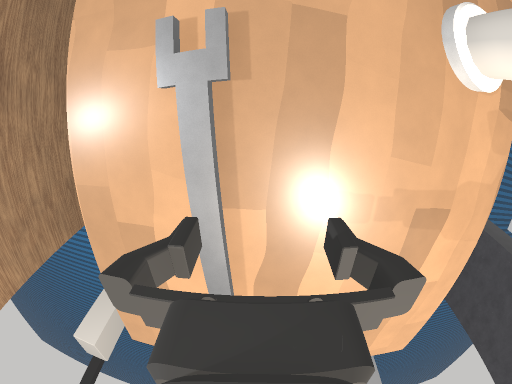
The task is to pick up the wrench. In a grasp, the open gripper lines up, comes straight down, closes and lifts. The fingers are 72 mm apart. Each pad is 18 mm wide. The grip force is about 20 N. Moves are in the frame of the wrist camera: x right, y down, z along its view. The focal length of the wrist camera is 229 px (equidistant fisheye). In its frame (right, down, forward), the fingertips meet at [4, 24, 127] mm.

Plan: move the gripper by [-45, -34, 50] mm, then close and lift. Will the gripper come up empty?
No.

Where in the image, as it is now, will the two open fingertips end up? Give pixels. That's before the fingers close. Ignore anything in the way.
[162, 179] and [248, 179]

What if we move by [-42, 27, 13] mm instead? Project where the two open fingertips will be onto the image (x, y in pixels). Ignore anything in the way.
[148, 265] and [251, 272]

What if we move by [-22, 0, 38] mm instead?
[185, 222] and [281, 224]
